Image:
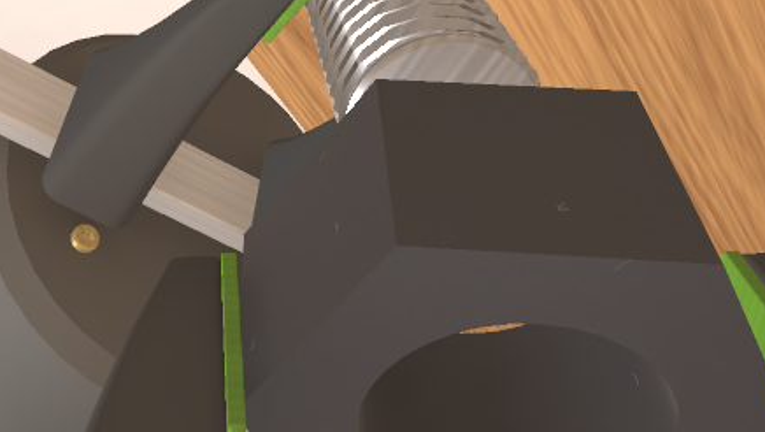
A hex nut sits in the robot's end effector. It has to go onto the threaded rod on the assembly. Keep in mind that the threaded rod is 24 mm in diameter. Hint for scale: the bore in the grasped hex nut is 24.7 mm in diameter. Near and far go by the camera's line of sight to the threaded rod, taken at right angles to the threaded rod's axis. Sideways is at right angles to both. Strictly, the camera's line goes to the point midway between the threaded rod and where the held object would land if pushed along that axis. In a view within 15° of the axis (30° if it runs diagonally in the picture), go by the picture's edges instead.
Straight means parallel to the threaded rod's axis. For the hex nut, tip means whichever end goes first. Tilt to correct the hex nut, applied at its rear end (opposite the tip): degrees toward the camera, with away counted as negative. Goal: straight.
5.5°
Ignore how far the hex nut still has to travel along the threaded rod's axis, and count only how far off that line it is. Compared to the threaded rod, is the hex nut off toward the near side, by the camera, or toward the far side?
Toward the far side, 1.0 mm.
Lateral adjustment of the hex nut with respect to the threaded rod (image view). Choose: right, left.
Right
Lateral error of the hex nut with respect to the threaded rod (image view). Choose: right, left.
Left
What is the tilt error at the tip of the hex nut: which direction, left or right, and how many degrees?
Right, 8.0°
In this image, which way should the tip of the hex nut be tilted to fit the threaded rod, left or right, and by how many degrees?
Left, 8.0 degrees
